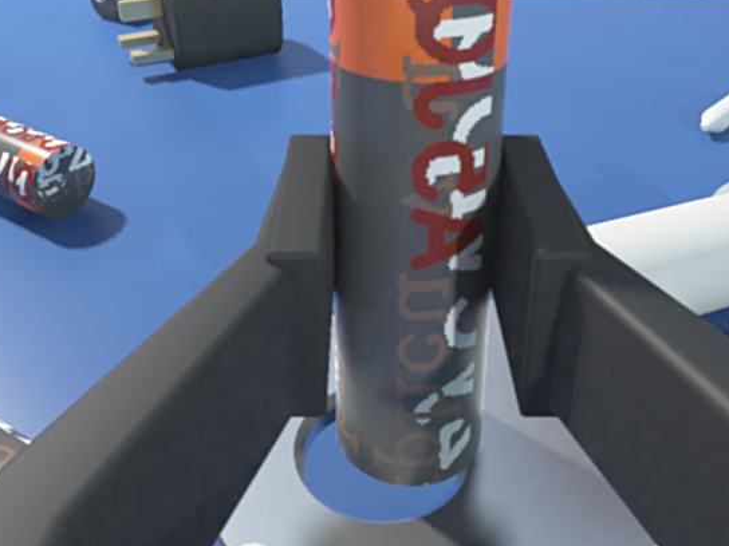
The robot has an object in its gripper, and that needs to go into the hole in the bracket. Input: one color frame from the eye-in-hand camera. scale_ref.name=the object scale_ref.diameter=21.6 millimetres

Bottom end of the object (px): (408, 428)
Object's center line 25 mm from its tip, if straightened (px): (412, 293)
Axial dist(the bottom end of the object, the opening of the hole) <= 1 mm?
Yes
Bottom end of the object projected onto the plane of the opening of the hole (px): (408, 431)
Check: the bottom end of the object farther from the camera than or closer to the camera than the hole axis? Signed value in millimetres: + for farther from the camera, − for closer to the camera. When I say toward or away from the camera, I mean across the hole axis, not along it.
3
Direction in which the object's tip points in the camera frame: [0.00, 0.92, 0.38]
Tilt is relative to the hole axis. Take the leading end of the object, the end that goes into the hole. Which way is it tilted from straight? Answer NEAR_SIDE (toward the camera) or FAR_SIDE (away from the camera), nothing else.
NEAR_SIDE
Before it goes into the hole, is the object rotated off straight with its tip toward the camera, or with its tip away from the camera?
It's rotated with its tip toward the camera.
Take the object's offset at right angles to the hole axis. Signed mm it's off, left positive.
-4 mm
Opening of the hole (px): (381, 445)
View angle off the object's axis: 46°
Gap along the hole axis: 1 mm
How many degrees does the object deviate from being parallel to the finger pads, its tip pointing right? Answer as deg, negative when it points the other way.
0
